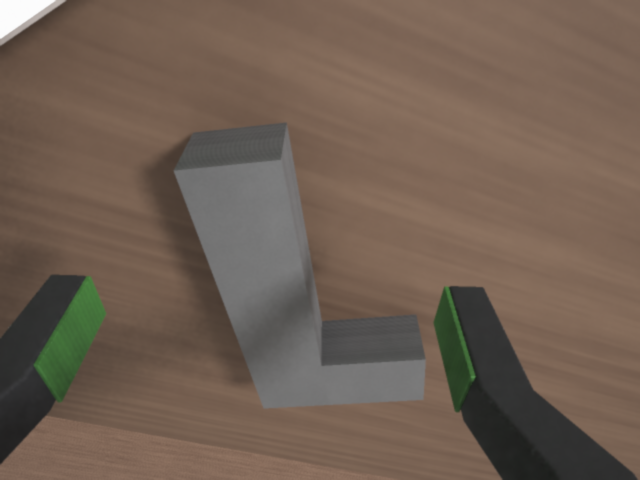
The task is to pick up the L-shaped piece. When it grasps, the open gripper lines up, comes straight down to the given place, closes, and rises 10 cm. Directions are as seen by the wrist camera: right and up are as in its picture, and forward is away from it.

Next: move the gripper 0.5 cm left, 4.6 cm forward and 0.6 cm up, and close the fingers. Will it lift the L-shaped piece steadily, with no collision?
Yes.
